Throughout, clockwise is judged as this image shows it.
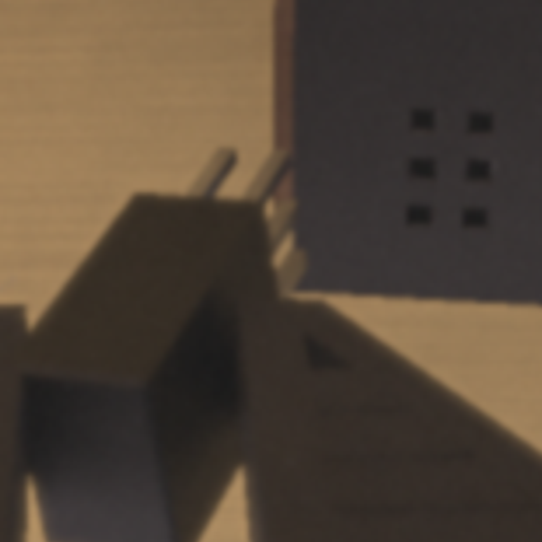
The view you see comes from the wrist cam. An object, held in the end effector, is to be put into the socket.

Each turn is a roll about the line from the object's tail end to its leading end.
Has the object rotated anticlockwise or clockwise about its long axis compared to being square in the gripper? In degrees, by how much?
Anticlockwise, 9°

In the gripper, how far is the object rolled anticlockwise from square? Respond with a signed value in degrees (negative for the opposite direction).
9
